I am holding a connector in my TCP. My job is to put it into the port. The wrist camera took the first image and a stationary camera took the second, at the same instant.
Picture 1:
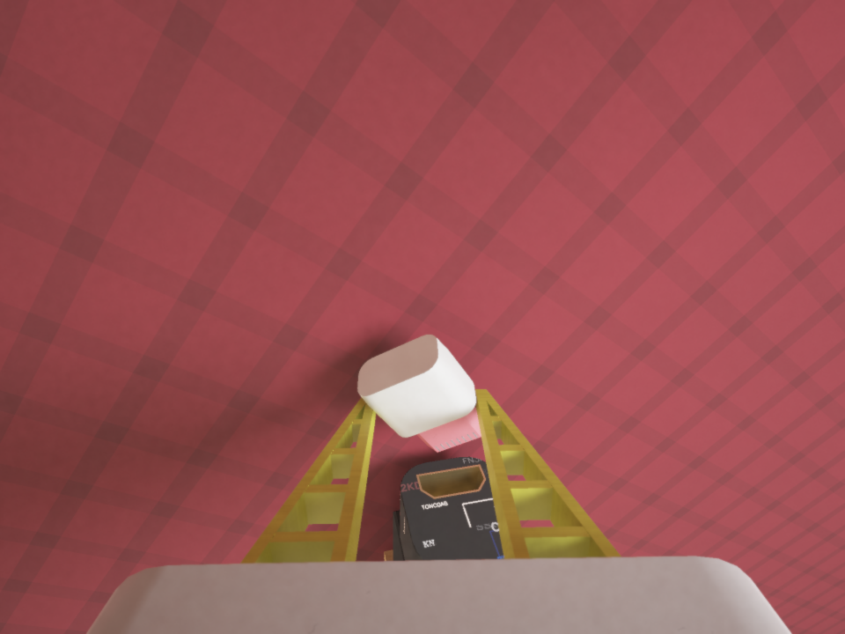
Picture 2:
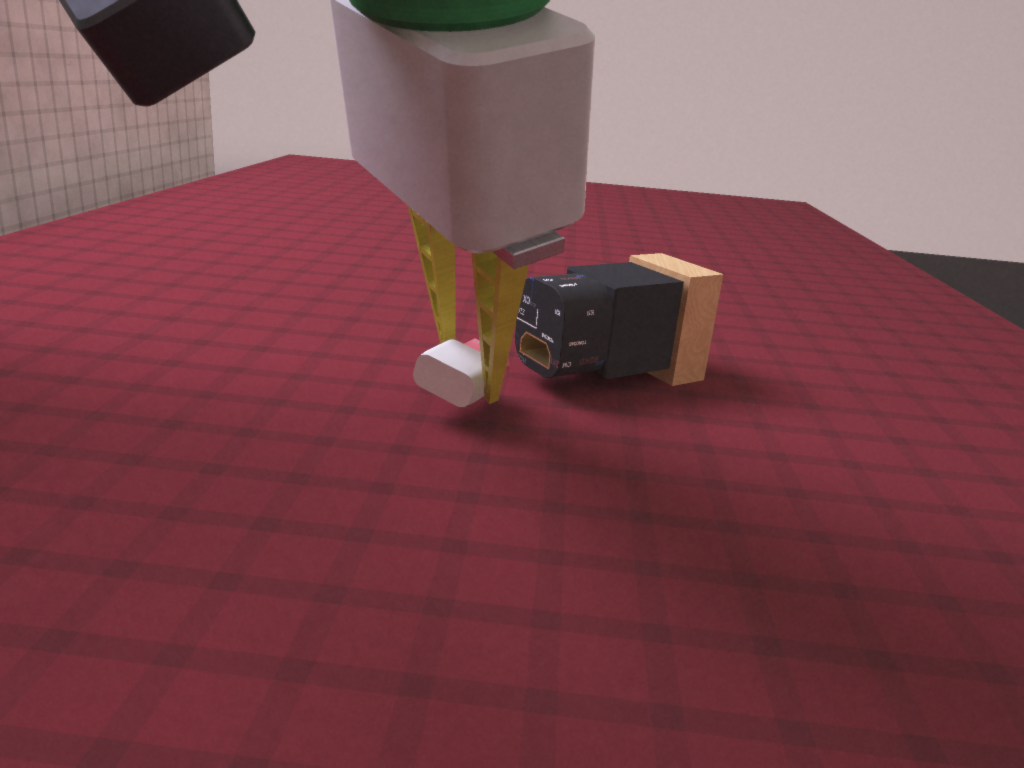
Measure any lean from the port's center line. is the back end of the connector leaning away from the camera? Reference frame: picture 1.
no
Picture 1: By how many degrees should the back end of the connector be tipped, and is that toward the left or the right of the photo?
29.9°, toward the right.
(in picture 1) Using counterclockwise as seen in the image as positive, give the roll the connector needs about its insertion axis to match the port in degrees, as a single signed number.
12.8
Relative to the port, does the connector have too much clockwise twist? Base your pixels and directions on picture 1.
Yes.
